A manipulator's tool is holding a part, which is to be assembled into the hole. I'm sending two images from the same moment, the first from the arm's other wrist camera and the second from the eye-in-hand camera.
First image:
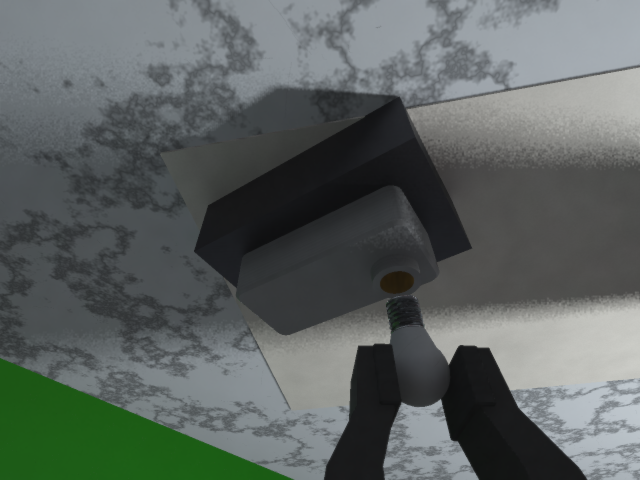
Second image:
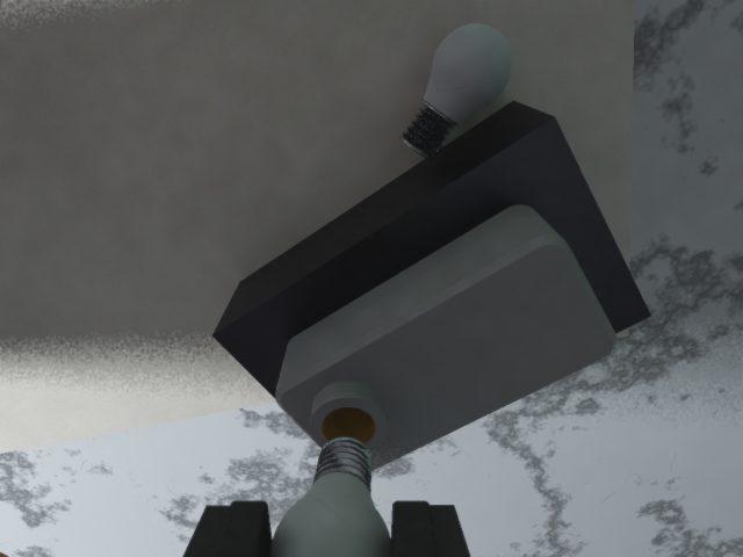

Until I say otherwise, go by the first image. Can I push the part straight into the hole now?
No. Swing the part's rear end 11 degrees closer to the camera, pivoting on its leading end. Then push it straight in.
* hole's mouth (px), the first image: x=396, y=282
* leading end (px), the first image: x=401, y=302
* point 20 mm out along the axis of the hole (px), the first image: x=406, y=327
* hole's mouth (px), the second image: x=348, y=428
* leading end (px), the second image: x=345, y=458
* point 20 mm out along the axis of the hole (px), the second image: x=345, y=502
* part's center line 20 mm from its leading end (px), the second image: x=335, y=531
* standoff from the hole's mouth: 9.1 mm
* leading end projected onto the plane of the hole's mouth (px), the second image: x=347, y=427
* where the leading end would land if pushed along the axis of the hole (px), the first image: x=397, y=282

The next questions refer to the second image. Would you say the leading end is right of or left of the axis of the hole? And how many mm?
left, 0.3 mm
